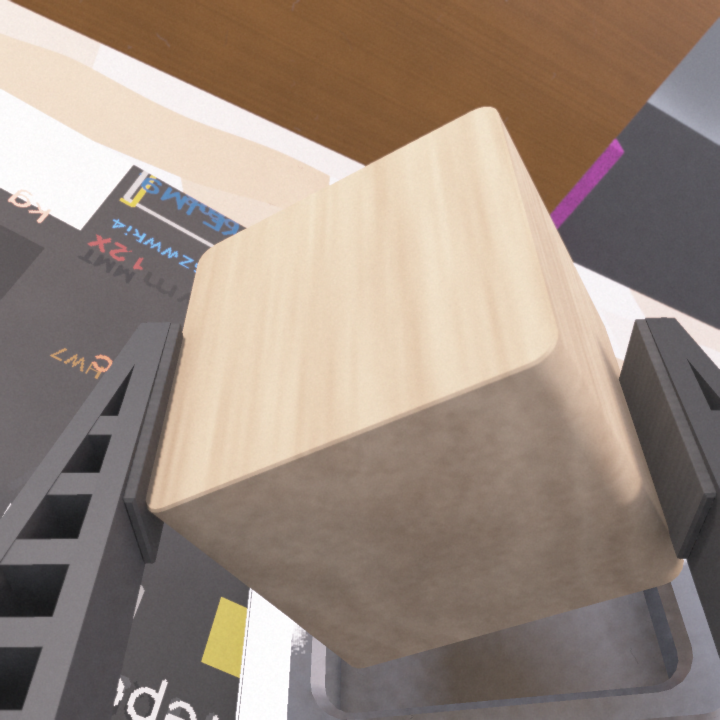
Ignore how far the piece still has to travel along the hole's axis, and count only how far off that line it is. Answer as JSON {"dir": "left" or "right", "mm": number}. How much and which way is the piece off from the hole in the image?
{"dir": "right", "mm": 2.2}

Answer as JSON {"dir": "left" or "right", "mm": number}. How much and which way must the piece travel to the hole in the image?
{"dir": "left", "mm": 2.2}

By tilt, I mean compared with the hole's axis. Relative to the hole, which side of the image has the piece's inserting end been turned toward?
Right

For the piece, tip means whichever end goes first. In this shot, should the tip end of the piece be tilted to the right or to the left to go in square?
It should be tilted to the left.

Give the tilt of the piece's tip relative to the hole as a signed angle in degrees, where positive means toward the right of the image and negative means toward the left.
+20°
